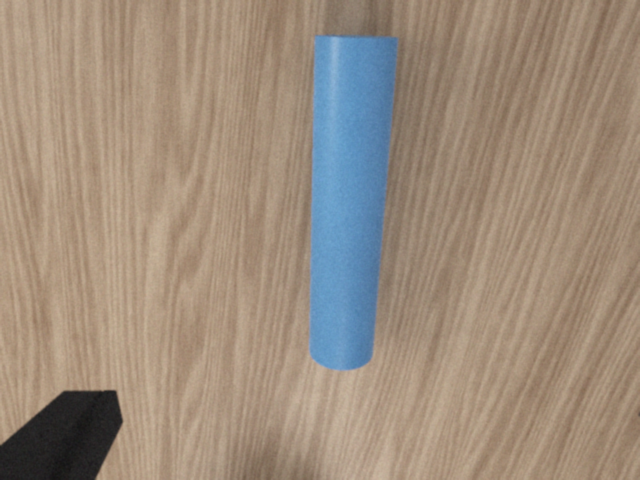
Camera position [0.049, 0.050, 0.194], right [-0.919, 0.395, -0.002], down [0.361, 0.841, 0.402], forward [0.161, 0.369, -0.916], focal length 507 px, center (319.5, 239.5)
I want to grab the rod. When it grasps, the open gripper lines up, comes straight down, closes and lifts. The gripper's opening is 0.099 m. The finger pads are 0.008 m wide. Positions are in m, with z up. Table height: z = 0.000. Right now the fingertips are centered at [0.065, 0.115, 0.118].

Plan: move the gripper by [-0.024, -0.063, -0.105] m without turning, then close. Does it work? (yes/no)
no
